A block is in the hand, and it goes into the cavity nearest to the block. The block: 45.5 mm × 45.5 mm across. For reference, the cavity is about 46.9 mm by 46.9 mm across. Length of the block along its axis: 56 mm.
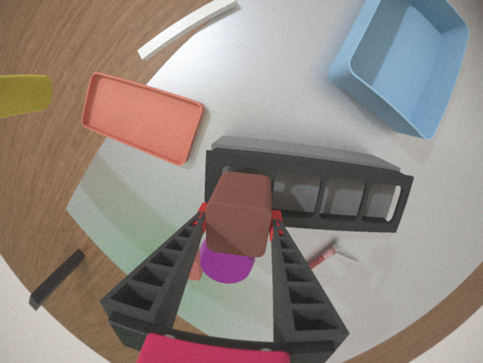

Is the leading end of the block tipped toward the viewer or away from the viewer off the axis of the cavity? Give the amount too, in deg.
toward, 6.7°
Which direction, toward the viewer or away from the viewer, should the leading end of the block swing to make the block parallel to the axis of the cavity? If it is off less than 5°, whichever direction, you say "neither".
away
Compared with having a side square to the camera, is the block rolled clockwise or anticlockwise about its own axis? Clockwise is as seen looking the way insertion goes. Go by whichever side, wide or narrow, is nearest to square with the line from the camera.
anticlockwise
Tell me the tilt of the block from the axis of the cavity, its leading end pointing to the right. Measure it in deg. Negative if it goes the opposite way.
0.9
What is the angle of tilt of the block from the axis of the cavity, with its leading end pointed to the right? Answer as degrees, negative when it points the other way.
0.9
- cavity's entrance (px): (244, 191)
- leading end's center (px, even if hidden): (244, 195)
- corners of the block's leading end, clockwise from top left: (221, 170), (271, 176), (265, 218), (220, 212)
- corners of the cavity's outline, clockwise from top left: (221, 165), (271, 170), (265, 215), (219, 209)
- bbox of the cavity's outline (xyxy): [219, 165, 271, 215]
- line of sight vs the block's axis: 29.1°
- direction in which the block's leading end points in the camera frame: [0.11, -0.42, 0.90]
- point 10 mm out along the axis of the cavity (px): (243, 194)
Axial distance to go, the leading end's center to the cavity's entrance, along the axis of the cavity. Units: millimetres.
Hard to tell at this size: roughly 1 to 23 mm. A closer look would settle it.
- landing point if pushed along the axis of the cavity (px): (245, 191)
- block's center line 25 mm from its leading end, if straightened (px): (242, 207)
